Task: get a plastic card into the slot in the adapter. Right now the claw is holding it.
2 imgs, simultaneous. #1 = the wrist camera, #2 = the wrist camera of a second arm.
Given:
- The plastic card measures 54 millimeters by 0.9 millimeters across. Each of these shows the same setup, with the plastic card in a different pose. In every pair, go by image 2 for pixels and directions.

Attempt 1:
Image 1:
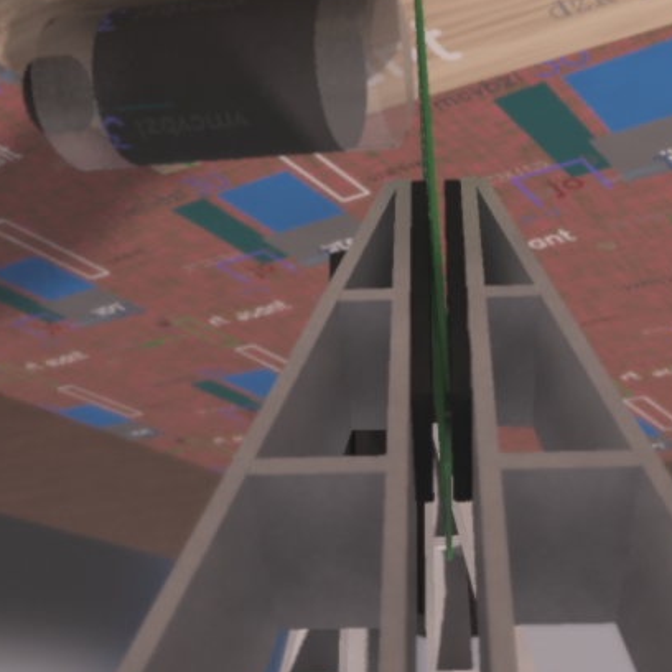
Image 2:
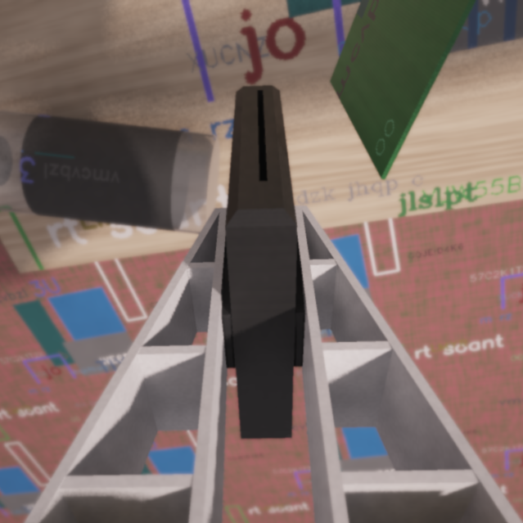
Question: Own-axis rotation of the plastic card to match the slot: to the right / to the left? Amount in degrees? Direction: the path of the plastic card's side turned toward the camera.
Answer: left, 3°

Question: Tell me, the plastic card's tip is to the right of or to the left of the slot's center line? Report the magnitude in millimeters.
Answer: right, 20 mm

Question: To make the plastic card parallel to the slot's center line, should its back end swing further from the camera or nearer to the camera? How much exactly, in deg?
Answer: nearer, 2°

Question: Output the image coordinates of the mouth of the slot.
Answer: (261, 127)

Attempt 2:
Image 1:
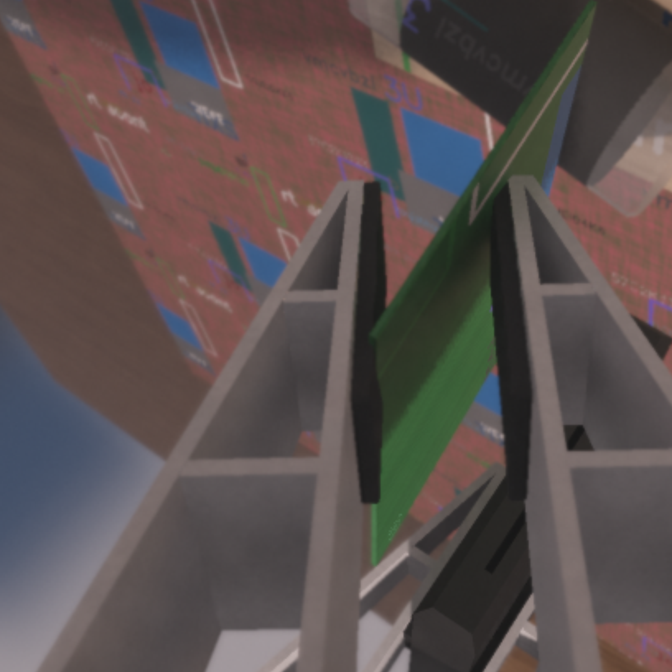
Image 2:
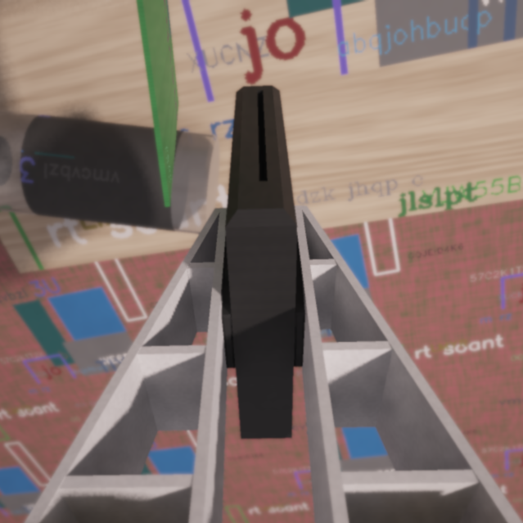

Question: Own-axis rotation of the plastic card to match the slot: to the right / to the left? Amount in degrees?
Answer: left, 5°

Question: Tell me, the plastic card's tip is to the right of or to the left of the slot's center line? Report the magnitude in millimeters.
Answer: left, 20 mm

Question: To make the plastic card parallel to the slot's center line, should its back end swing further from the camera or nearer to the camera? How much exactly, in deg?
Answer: 0°

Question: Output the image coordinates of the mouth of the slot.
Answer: (261, 127)

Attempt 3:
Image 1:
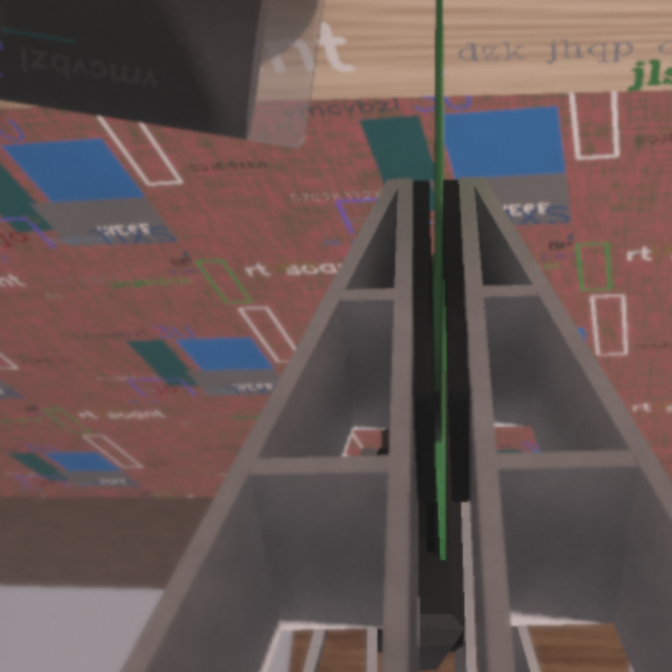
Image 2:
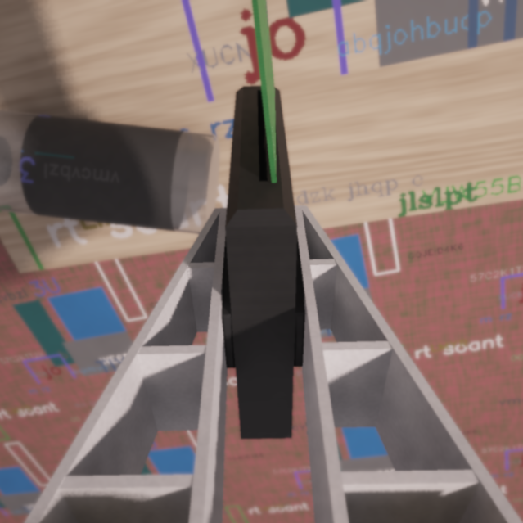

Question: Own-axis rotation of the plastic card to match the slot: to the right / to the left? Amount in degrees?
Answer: right, 2°

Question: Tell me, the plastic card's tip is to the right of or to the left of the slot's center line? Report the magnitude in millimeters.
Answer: right, 3 mm

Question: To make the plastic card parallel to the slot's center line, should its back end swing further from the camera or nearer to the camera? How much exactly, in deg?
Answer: further, 1°

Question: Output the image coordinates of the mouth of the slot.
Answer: (261, 127)

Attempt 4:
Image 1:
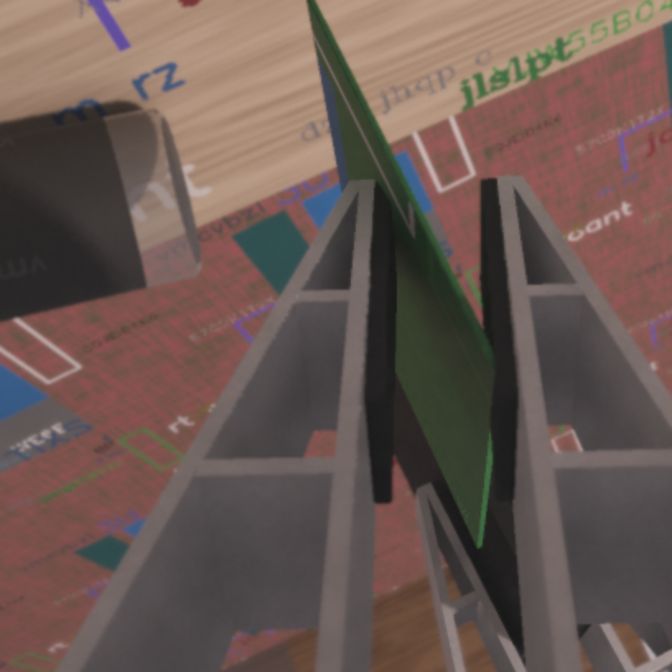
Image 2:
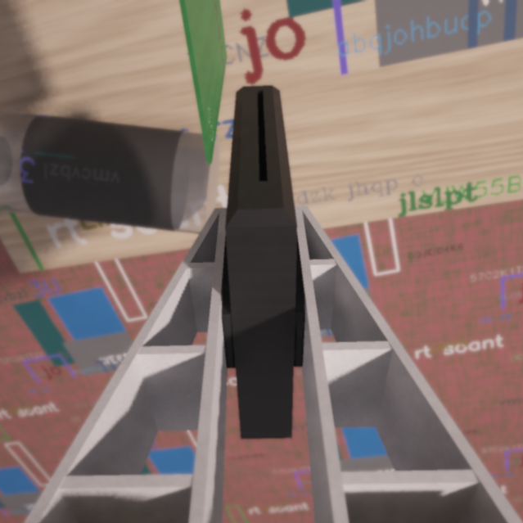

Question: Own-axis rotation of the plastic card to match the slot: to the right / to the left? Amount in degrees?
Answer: right, 2°

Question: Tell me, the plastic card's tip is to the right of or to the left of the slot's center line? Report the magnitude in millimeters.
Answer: left, 9 mm

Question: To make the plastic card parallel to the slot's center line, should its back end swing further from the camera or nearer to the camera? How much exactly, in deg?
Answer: further, 6°

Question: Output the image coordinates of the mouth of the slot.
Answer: (261, 127)
